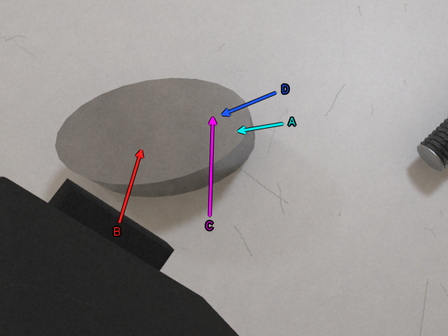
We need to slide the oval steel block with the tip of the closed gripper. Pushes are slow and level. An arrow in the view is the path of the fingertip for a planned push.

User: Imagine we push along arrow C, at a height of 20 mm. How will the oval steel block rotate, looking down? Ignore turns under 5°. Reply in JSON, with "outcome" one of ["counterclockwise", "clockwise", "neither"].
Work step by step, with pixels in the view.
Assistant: The push goes from (209, 215) to (212, 118).
In the view, it goes mostly up.
The center of mass is at (162, 140).
The push's line passes right of the center of mass.
Pushing up, right of the center of mass, turns it counterclockwise.
Answer: {"outcome": "counterclockwise"}
